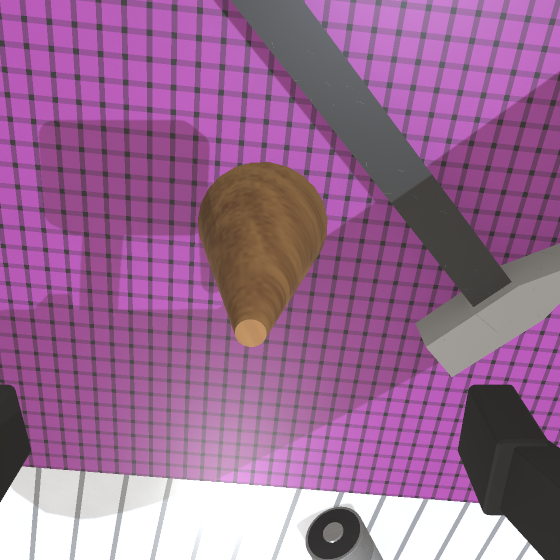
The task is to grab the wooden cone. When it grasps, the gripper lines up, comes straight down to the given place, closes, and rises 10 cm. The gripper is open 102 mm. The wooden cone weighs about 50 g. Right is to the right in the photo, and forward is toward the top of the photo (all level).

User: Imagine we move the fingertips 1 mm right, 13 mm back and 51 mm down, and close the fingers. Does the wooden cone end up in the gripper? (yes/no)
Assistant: no

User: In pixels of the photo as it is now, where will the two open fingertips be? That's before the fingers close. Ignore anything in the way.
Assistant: (103, 349) and (412, 348)

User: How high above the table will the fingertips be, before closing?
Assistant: 66 mm
